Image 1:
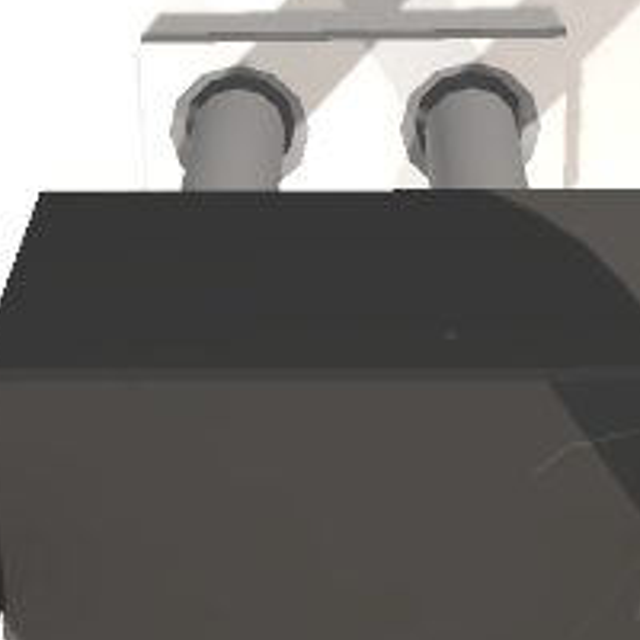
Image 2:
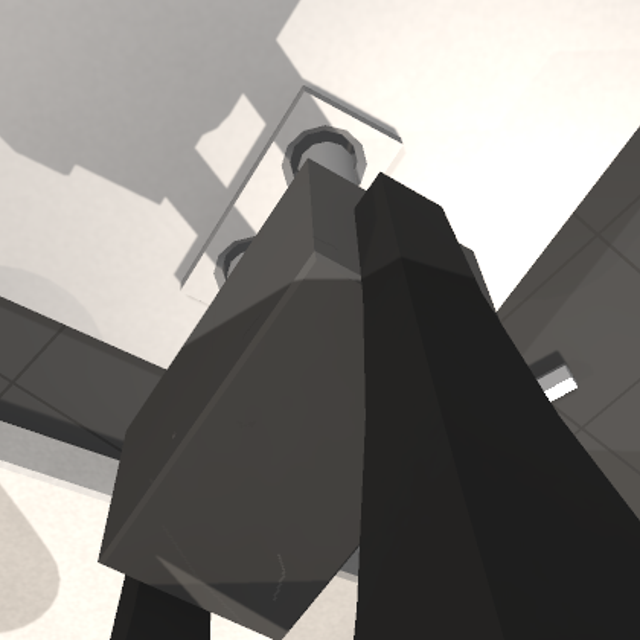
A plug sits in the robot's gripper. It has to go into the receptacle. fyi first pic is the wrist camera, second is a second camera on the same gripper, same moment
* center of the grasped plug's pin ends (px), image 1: [354, 130]
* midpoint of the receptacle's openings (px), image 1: [354, 129]
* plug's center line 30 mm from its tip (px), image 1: [355, 487]
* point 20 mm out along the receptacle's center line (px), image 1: [351, 313]
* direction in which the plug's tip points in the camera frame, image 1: [0.00, -0.41, 0.91]
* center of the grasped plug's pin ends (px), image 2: [289, 222]
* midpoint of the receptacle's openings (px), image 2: [288, 220]
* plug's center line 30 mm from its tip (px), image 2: [294, 440]
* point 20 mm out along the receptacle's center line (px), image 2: [305, 350]
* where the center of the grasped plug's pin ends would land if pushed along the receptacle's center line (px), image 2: [289, 220]
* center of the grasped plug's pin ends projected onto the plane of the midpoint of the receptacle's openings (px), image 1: [354, 128]
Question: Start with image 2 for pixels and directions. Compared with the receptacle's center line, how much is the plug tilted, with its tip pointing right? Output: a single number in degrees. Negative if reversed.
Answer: 3
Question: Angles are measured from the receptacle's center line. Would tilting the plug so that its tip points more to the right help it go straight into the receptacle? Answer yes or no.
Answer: no
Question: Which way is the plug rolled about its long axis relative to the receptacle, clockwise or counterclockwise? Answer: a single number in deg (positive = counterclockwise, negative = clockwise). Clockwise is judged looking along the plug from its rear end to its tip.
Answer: -1
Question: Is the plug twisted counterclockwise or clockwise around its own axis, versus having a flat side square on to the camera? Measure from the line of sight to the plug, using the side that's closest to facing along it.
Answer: clockwise
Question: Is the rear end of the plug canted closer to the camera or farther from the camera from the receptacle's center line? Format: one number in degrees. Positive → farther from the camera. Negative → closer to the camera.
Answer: -1
